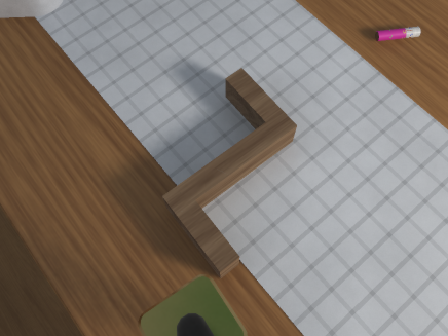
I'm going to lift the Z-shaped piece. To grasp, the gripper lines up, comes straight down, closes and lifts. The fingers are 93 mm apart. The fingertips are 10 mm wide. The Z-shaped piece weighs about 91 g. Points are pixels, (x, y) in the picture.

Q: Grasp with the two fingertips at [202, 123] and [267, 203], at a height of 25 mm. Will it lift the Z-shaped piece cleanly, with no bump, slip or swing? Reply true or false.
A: true
